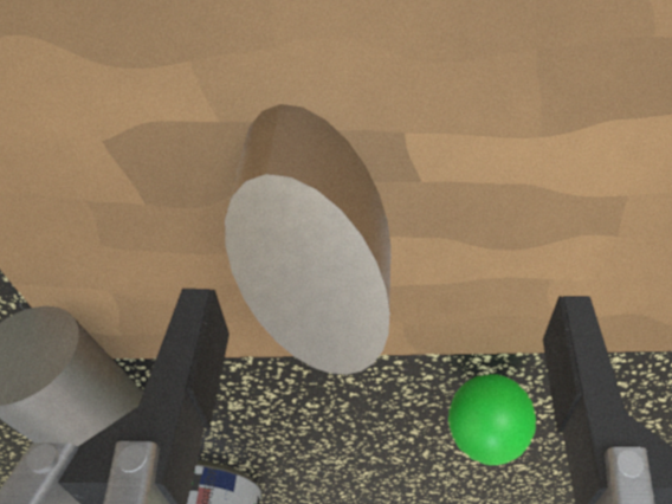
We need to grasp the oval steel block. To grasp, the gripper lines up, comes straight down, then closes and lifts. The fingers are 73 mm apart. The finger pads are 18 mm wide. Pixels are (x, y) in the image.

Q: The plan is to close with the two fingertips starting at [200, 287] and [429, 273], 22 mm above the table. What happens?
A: It's held firmly, and lifts cleanly.
